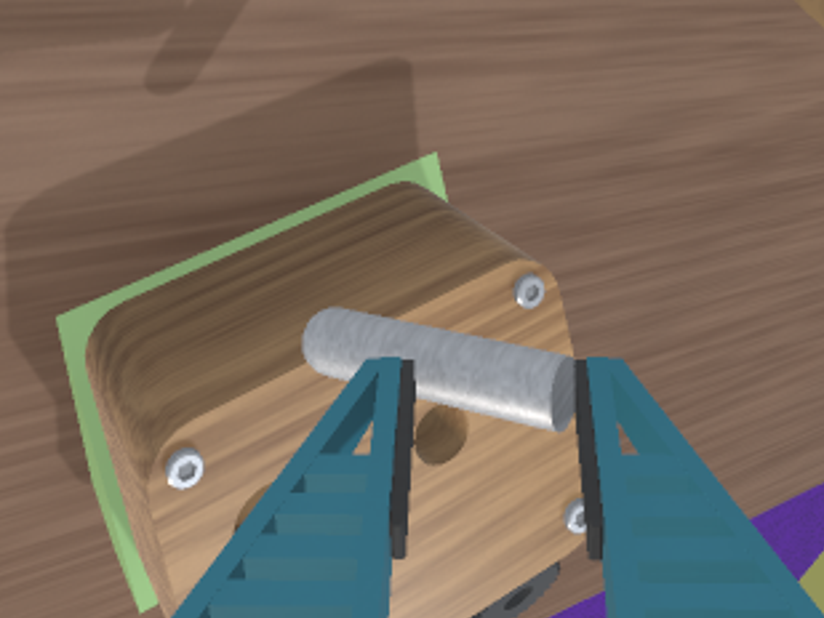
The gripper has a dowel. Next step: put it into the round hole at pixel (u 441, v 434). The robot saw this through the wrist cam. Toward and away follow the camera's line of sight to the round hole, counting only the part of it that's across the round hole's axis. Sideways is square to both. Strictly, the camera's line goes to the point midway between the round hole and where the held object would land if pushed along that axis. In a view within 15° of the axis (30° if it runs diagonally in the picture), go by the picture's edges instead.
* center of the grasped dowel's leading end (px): (308, 335)
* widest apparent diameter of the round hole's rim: 67 px
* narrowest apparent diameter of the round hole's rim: 50 px
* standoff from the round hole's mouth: 7.5 mm
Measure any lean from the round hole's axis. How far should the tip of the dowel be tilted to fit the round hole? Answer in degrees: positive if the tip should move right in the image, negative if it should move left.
+27°
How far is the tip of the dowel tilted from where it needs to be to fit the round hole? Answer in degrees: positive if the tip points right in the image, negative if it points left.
-27°
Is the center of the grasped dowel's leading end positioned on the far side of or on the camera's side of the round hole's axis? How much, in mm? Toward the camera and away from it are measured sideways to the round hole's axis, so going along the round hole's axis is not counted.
33.1 mm to the camera's side
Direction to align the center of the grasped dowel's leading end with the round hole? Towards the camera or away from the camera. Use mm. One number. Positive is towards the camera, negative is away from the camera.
-33.1
